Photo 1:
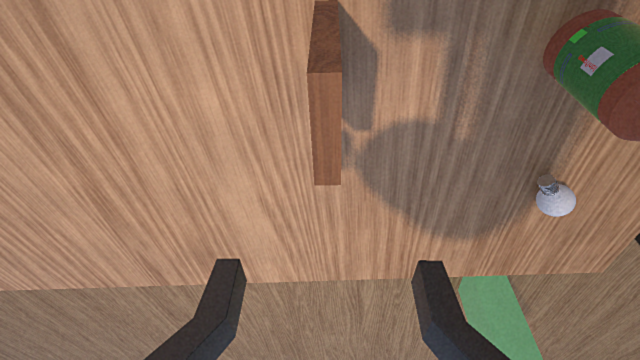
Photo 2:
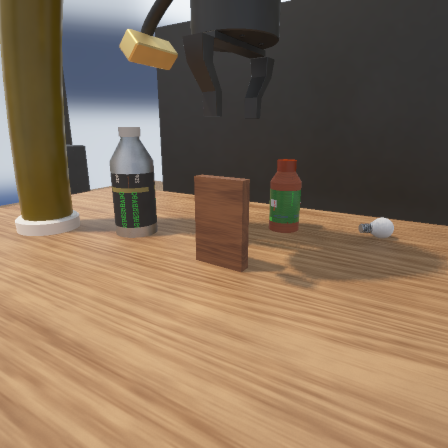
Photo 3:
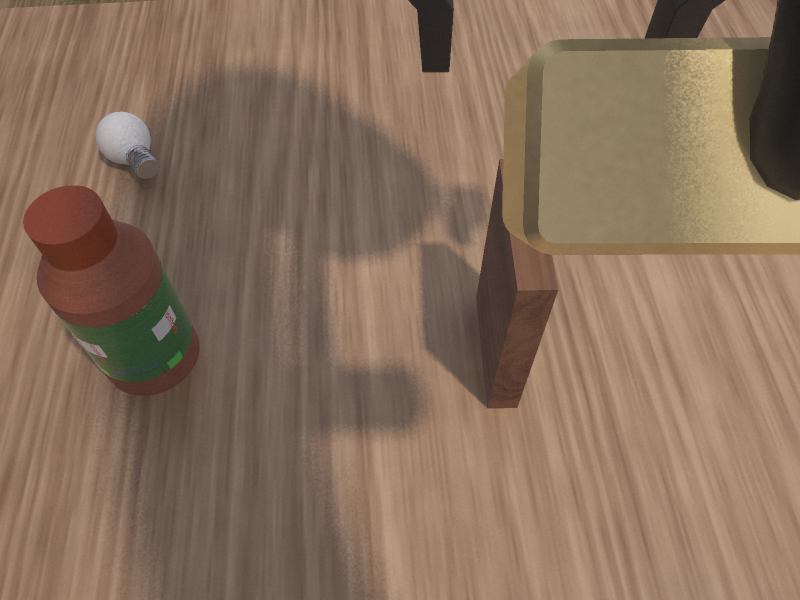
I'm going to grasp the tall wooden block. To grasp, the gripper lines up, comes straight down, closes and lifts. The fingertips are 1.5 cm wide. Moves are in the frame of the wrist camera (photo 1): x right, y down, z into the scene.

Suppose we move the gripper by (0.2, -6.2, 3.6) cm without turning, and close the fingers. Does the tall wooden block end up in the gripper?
Yes
